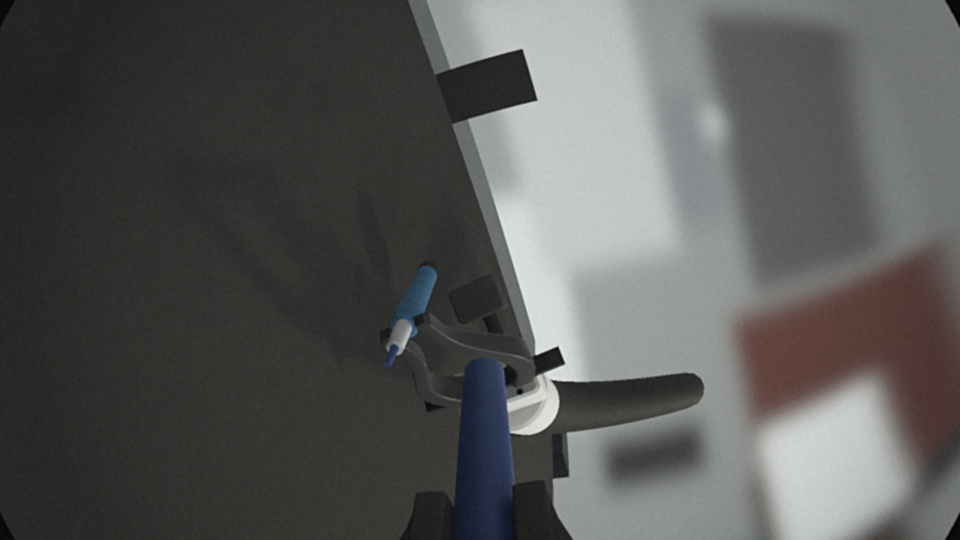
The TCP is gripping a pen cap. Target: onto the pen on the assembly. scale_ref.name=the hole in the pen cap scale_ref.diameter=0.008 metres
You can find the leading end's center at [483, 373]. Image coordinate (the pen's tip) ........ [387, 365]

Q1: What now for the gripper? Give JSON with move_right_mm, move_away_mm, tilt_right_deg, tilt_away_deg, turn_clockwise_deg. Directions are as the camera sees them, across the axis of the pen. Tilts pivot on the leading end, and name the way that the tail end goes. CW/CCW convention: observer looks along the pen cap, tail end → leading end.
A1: {"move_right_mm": -30.6, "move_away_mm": 14.7, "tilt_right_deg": 0, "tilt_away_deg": 1, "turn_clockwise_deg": 0}
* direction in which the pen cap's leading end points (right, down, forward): [0.00, -0.32, 0.95]
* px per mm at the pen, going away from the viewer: 2.2
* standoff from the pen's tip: 12 mm
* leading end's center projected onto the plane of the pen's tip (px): [483, 351]
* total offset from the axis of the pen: 34 mm
